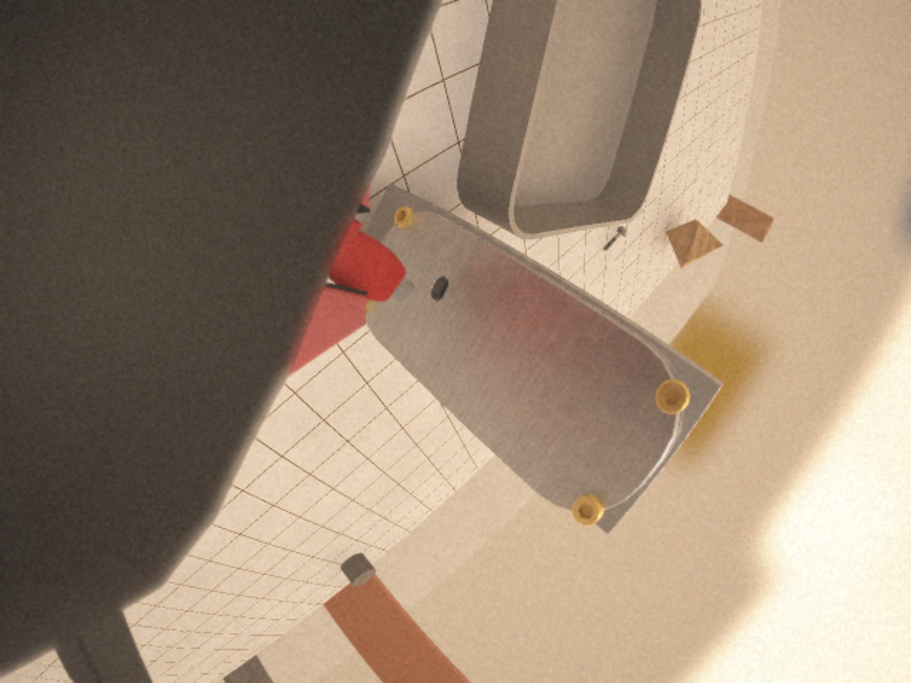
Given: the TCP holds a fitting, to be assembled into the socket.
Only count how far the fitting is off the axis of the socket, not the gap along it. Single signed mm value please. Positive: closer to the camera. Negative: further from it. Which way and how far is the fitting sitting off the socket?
-2.0
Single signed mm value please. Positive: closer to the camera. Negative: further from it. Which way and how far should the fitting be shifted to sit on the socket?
2.0
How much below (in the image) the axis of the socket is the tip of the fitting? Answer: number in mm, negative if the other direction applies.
2.9
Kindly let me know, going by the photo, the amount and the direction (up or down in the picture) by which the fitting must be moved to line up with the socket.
Up, 2.9 mm
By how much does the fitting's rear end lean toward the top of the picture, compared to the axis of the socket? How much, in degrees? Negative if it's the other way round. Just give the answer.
11.8
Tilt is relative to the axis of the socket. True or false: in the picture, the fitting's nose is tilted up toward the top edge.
False
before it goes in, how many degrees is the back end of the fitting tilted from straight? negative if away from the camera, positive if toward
+4.6°
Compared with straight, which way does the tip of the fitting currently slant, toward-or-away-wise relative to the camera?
Away from the camera
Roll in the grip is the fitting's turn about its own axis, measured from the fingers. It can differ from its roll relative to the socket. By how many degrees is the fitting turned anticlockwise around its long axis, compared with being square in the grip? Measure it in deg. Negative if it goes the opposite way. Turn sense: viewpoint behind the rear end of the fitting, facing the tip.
-33.2
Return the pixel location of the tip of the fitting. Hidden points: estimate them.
[405, 291]
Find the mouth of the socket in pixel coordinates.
[439, 288]
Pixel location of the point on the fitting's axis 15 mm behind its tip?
[365, 267]
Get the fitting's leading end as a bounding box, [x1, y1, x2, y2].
[397, 281, 413, 301]
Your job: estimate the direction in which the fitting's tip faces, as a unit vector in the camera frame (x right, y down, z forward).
[0.45, 0.27, 0.85]
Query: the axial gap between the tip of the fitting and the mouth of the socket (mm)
9.4
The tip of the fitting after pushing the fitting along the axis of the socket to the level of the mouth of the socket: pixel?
[430, 297]
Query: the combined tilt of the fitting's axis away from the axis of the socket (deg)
12.7
